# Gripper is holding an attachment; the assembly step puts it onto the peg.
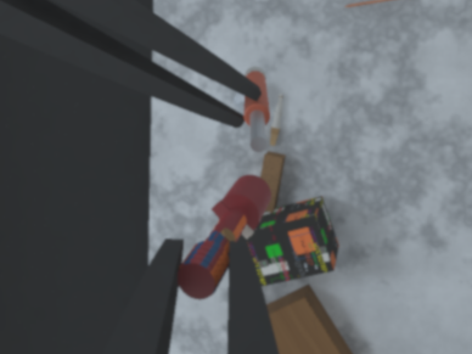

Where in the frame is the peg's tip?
(258, 144)
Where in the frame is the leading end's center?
(251, 192)
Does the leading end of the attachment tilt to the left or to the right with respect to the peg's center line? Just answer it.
Right
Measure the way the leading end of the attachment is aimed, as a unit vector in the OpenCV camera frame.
[0.31, -0.24, 0.92]
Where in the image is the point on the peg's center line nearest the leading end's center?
(258, 148)
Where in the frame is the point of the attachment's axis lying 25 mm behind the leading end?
(233, 222)
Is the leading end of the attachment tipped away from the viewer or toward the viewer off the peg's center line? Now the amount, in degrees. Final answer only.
5° away
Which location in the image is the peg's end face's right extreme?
(266, 144)
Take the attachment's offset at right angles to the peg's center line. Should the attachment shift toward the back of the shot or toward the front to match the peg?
Toward the front
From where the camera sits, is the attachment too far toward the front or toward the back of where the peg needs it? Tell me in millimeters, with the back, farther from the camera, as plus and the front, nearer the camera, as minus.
+17.7 mm
